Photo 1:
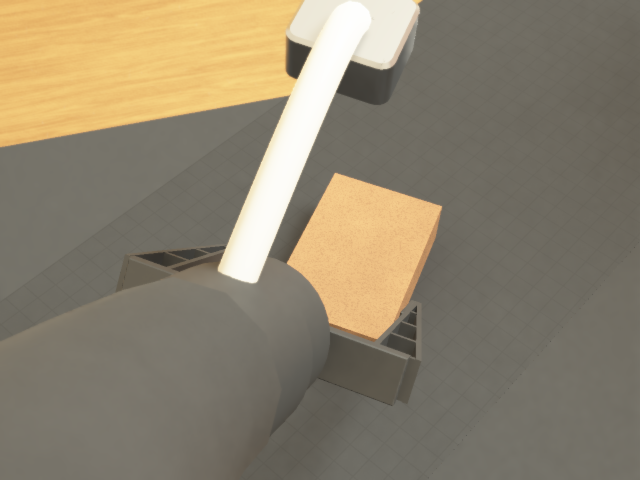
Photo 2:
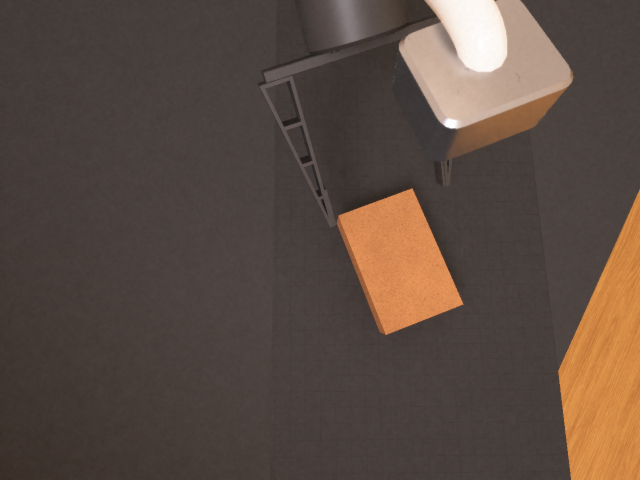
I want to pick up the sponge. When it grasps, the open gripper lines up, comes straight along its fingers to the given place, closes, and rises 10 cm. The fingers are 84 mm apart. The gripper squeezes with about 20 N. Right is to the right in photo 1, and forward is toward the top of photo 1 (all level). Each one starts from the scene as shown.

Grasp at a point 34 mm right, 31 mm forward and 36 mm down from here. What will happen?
A finger hits the sponge on the way in.

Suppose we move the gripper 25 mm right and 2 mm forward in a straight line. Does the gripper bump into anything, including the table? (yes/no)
no

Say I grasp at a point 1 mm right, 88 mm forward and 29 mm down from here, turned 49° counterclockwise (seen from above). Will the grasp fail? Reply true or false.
true
